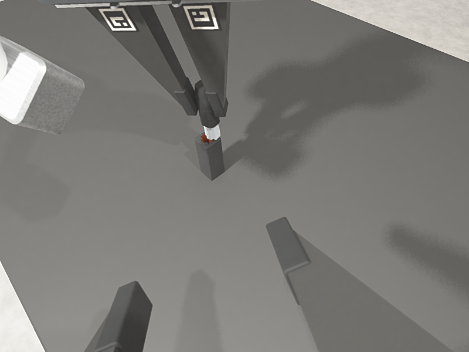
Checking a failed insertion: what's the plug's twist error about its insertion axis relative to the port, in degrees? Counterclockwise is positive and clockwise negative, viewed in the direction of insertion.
12°
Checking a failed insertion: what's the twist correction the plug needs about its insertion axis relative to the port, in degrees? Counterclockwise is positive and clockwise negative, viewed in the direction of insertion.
-12°
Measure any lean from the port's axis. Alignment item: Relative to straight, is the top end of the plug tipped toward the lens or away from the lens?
The top end is tipped 3° away from the lens.
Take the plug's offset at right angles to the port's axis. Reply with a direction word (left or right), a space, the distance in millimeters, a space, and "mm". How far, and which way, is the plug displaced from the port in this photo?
right 5.2 mm
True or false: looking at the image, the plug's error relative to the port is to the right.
True
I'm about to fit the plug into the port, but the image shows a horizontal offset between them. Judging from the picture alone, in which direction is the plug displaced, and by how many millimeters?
Right, 5.2 mm.
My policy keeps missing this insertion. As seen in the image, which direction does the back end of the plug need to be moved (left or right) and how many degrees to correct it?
Right, 2 degrees
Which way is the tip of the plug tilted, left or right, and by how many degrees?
Right, 2 degrees
